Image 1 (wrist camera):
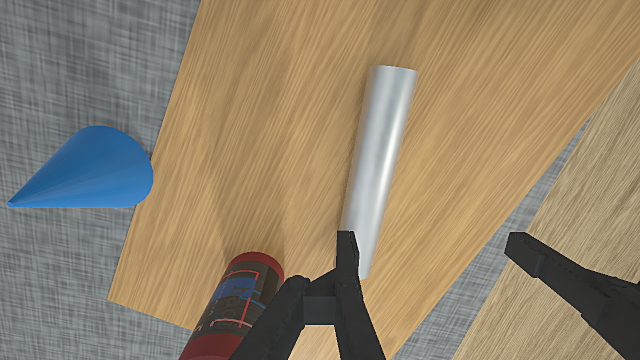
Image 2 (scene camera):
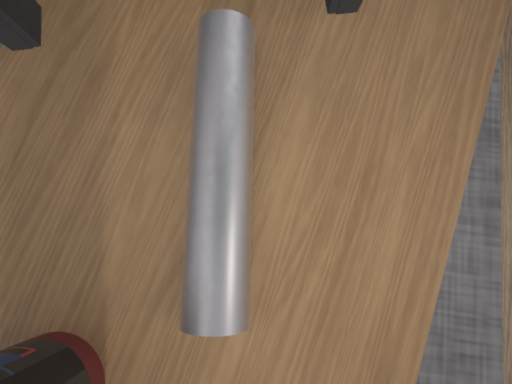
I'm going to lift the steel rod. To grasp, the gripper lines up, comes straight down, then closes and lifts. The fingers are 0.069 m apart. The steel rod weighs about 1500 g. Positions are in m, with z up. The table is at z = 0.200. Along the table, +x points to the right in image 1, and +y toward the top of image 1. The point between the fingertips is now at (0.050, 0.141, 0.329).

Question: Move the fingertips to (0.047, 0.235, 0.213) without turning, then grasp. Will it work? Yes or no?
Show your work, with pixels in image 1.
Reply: Open fingertips: (335, 51) and (425, 52)
Their height above the table: 0.013 m
Way in: clear.
Between the pads: nothing. They close 0.005 m to the side of it.
Answer: No
